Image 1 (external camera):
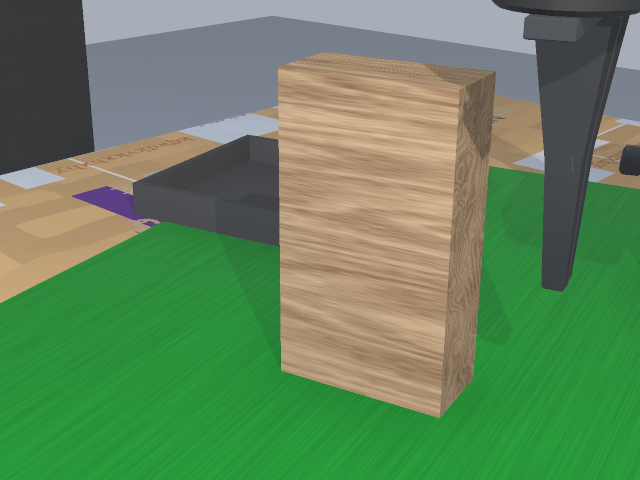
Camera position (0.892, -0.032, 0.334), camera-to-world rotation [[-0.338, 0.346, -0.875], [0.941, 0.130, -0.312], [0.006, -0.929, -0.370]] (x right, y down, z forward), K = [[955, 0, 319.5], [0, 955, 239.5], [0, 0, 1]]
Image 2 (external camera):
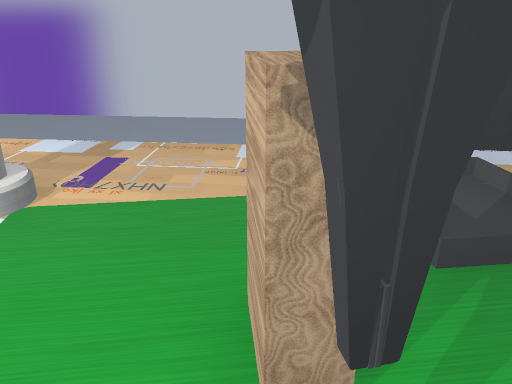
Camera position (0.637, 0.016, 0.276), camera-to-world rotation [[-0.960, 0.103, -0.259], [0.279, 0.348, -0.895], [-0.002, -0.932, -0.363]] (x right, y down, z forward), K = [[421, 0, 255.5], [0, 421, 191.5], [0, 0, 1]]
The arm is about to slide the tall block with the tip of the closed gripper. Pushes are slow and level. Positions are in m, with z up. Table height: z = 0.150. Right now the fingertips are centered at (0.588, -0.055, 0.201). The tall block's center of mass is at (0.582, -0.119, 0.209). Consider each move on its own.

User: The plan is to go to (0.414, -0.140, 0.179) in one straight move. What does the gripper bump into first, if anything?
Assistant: Nothing

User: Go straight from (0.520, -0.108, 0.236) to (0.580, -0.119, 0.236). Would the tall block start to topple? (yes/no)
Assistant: yes
